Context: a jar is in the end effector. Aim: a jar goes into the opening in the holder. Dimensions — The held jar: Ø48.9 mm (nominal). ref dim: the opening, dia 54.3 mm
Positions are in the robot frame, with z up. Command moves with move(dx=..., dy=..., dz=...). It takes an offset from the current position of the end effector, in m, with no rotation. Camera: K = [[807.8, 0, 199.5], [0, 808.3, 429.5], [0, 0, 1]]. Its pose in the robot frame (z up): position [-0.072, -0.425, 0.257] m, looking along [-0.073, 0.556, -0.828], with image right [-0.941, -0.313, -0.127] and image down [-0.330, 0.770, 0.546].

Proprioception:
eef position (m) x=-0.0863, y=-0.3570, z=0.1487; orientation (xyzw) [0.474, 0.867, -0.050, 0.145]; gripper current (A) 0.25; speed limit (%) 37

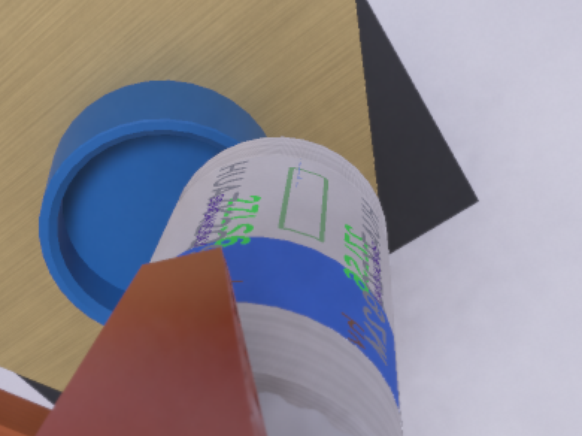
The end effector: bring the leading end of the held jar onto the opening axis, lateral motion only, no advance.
move(dx=0.0218, dy=0.0175, dz=0.0019)
